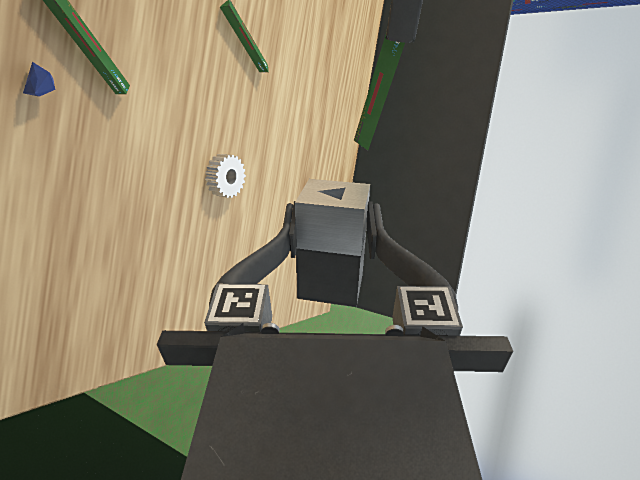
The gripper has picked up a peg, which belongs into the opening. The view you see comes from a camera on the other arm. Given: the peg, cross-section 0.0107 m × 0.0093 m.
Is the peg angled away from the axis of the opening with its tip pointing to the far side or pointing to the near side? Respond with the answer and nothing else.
Far side
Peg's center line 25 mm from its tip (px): (377, 103)
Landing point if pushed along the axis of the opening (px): (363, 147)
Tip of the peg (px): (364, 144)

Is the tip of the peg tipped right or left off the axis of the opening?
Left

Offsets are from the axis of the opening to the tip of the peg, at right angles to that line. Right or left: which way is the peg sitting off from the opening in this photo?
right
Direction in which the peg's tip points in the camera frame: [-0.19, 0.67, 0.72]

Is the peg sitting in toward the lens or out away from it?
out
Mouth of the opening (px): (334, 192)
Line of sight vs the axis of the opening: 66°
